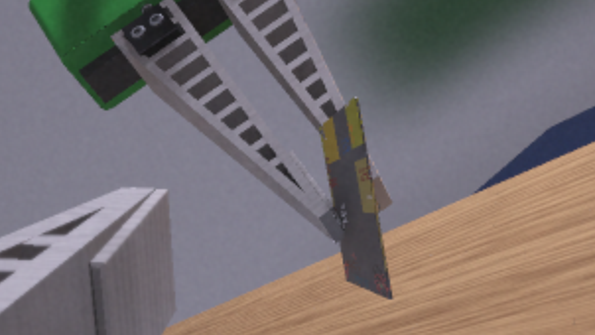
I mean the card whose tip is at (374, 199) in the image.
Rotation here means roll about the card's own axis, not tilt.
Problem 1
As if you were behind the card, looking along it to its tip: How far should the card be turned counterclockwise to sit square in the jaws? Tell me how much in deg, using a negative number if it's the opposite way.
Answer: -25

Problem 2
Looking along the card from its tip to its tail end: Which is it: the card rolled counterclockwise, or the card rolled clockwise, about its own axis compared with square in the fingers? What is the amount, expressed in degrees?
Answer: clockwise, 25°
